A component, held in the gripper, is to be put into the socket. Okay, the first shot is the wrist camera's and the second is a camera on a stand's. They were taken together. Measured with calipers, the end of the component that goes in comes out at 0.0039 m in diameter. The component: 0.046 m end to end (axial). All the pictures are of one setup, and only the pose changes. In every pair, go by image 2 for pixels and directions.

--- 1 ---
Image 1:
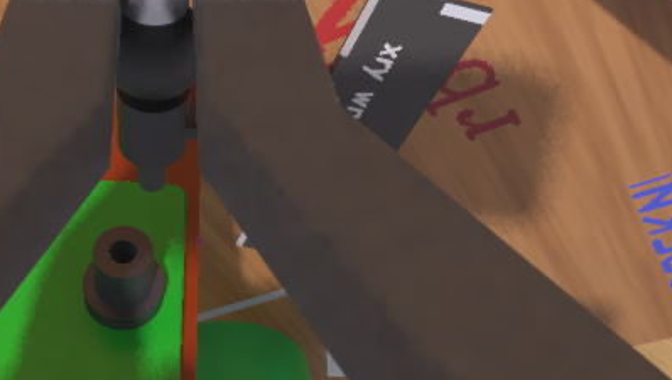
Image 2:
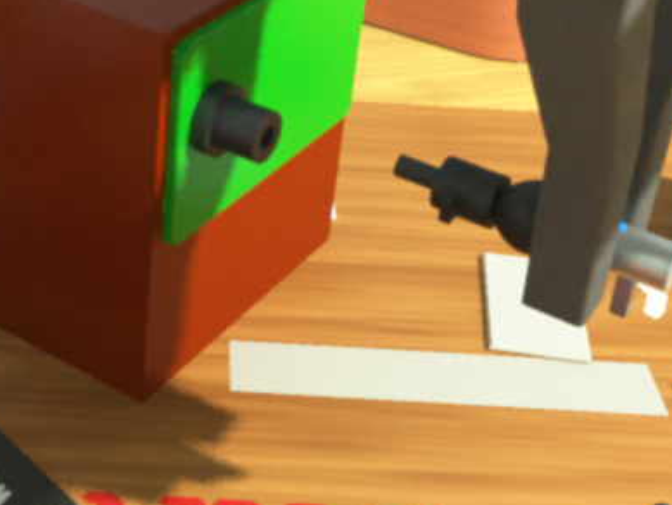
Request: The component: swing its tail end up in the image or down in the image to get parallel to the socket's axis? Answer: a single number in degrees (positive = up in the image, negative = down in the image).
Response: 0
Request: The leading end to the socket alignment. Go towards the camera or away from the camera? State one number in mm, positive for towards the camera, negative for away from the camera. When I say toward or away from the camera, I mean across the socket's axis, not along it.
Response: -8.4
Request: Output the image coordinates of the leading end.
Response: (398, 164)
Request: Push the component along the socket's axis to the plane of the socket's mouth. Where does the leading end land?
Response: (256, 110)

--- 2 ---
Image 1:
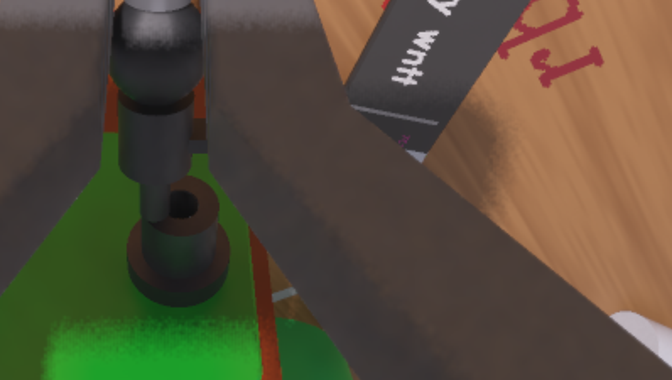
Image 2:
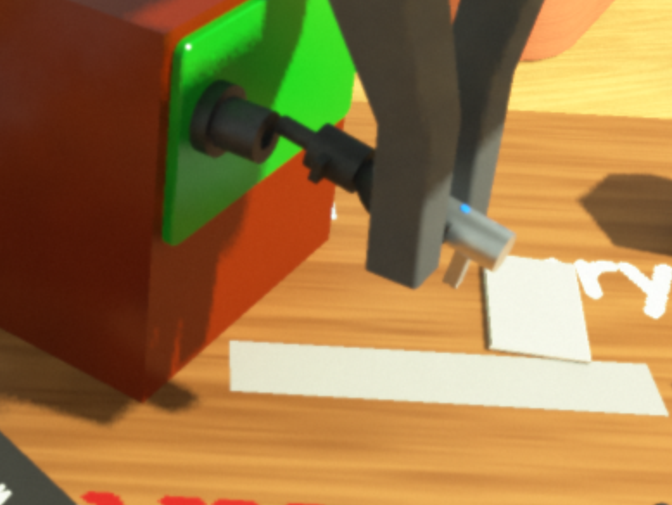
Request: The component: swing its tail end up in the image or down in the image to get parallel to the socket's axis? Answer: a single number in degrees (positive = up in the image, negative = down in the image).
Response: 9
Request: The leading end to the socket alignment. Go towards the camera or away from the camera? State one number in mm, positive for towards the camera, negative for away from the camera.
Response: 1.9
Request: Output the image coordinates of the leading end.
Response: (280, 123)
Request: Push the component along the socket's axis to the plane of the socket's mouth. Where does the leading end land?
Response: (278, 122)

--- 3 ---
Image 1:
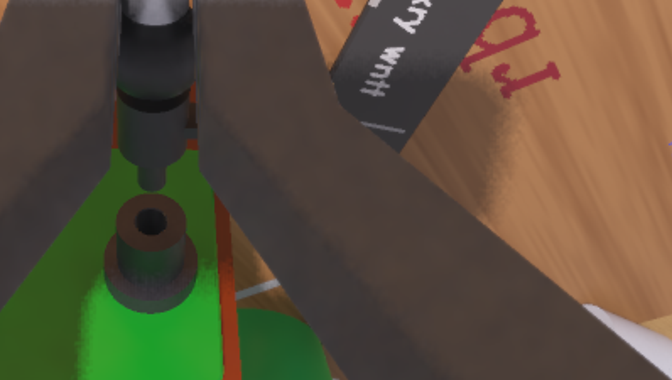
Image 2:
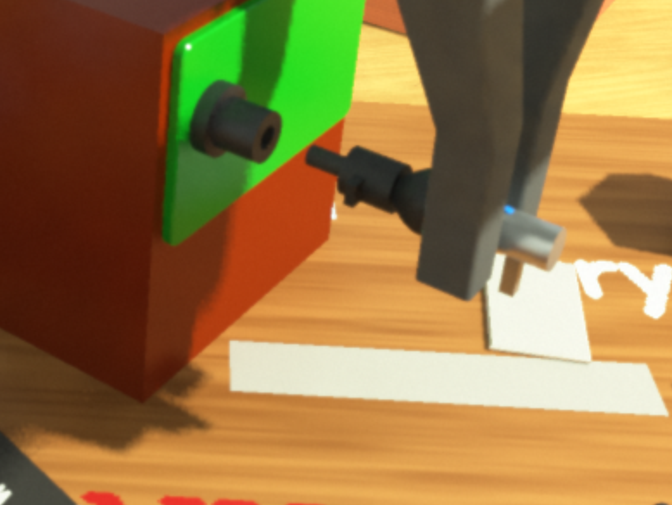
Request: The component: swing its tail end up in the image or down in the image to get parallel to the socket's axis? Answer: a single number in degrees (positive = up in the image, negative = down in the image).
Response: 0
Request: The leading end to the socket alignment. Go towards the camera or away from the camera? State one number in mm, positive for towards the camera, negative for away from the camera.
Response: 0.0
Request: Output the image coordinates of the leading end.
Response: (310, 154)
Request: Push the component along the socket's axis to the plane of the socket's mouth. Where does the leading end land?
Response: (267, 137)

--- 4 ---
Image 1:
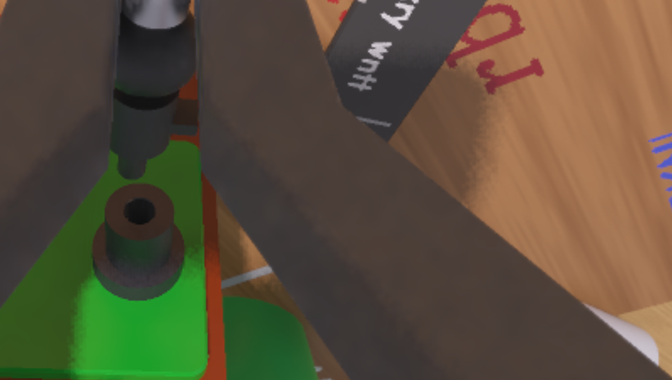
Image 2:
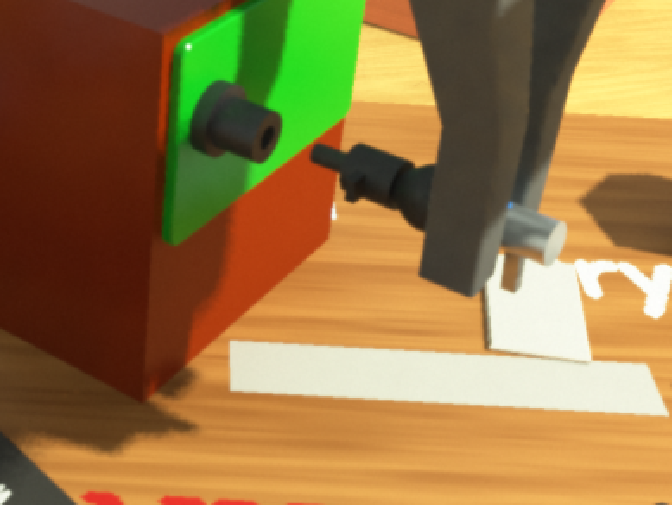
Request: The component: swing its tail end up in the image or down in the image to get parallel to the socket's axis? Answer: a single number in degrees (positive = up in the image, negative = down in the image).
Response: 0
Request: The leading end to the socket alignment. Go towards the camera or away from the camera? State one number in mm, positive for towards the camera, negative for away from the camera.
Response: 1.2
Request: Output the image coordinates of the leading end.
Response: (315, 152)
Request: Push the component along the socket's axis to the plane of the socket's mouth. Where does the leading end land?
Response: (271, 135)

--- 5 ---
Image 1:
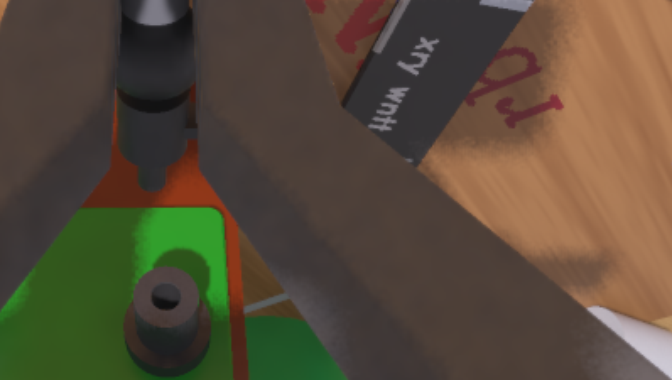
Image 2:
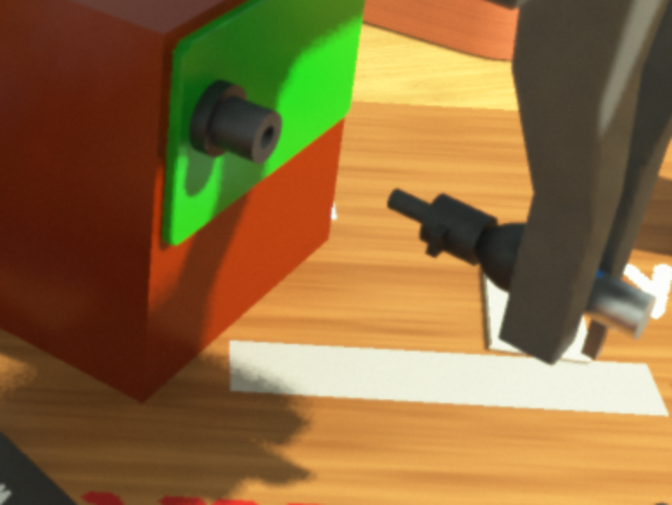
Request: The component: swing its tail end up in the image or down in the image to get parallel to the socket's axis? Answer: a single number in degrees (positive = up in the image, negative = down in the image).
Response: 4
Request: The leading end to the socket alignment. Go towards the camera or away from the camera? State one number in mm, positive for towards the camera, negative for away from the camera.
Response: 2.9
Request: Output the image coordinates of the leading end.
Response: (392, 197)
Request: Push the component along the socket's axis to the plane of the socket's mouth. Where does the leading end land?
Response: (270, 149)

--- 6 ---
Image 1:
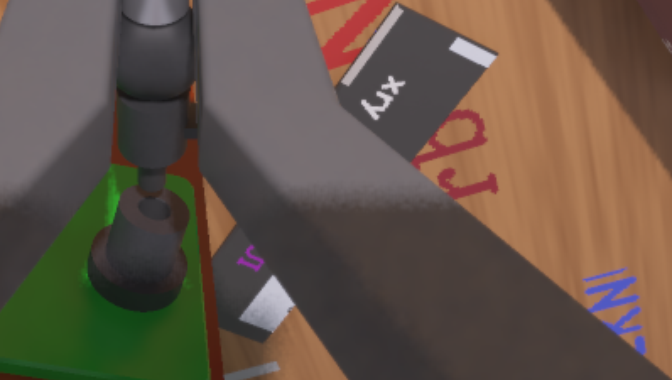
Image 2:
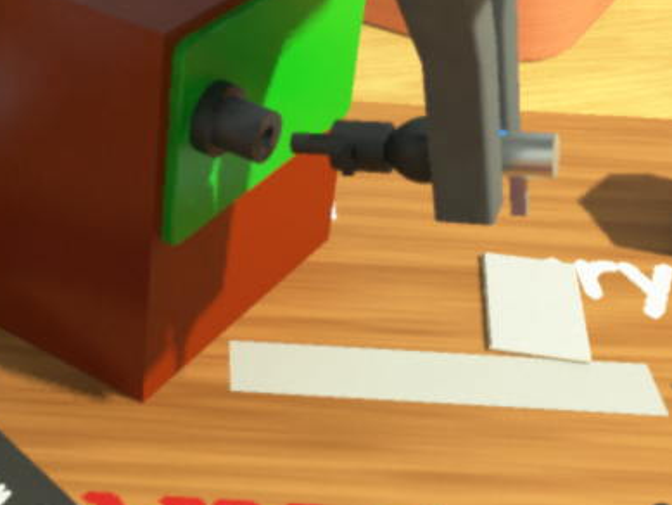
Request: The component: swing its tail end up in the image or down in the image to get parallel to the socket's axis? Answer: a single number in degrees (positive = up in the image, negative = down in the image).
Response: -17
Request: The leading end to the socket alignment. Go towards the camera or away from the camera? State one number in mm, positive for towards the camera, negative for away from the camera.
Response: 1.2
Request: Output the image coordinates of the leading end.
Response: (293, 142)
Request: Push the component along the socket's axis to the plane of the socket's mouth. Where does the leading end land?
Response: (271, 134)
